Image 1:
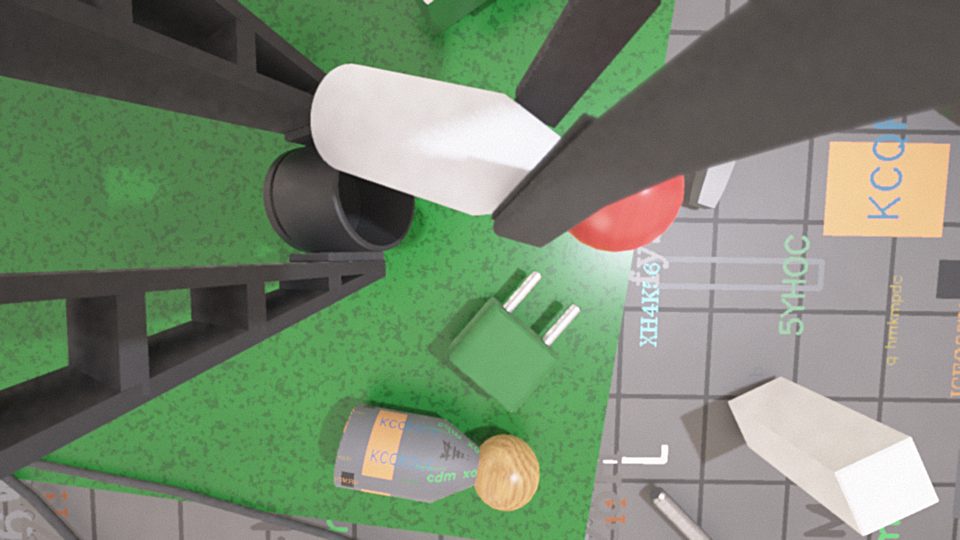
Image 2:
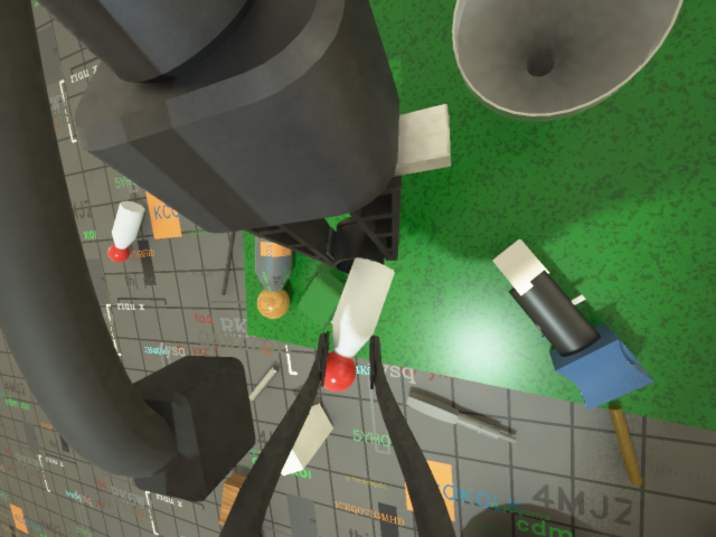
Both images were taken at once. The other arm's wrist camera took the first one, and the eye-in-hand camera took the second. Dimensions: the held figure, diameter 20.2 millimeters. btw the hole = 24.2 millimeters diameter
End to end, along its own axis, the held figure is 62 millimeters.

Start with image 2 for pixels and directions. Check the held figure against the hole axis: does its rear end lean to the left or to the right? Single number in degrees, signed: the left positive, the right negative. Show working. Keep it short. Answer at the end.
Leading end at (374, 264)
50 mm back along its center line: (339, 364)
If it were straight, that would be at (371, 373)
The difference has a component of 33.6 px to the left
At about 2.22 px/mm, that's 33.6 / 2.22 = 15.1 mm
Its rear end leans asin(15.1 / 50) = 18° that way, so its leading end points to the right
Final answer: +18

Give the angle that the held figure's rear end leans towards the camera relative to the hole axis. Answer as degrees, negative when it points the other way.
-11

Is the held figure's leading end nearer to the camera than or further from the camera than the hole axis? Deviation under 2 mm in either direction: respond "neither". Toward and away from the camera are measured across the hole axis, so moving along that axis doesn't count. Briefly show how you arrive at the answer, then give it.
Image 2: leading end at (374, 264), hole at (358, 267)
Image 1: leading end at (351, 119), hole at (379, 193)
Let g be the gap along the axis, d the offset away from image 2's camera, and s the offset to the right in image 2
s ≈ 8.0 mm
In image 2 it looks -1.6 mm out along the axis: 0.95 g + 0.33 d - 0.01 s = -1.6
In image 1 it looks -14.8 mm across the axis (down is positive): 0.53 d - 0.85 s = -14.8
Solving: g = 3.6 mm, d = -15.1 mm
Final answer: nearer
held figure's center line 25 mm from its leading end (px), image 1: (457, 148)
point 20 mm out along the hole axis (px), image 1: (453, 183)
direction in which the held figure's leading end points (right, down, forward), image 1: [-0.86, -0.33, 0.38]
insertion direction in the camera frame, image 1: [-0.88, 0.01, 0.48]
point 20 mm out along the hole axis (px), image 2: (357, 304)
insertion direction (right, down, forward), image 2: [0.05, -0.94, 0.33]
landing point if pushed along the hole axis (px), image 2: (375, 257)
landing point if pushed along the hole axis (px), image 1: (338, 123)

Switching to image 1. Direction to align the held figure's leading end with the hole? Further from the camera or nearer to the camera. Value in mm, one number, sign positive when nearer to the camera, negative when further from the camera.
-7.0

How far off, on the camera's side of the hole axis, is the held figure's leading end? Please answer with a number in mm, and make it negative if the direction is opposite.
+7.0
